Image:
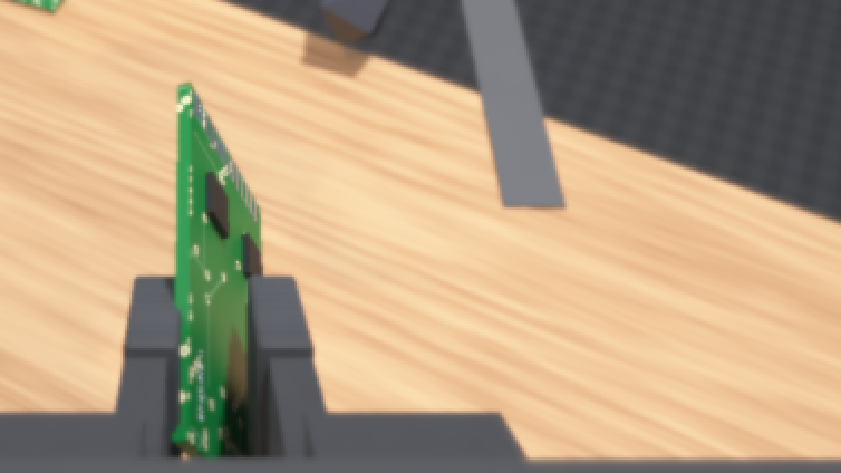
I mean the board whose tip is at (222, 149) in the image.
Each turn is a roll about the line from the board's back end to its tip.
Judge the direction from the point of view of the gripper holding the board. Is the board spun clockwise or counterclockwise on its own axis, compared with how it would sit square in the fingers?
counterclockwise
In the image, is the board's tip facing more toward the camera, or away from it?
away
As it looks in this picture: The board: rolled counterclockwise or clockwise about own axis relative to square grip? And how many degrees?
counterclockwise, 19.3°
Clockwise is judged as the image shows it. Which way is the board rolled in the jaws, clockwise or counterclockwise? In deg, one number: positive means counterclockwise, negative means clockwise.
19.3
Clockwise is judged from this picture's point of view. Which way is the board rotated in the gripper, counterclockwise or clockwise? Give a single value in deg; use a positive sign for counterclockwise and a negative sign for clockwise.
19.3
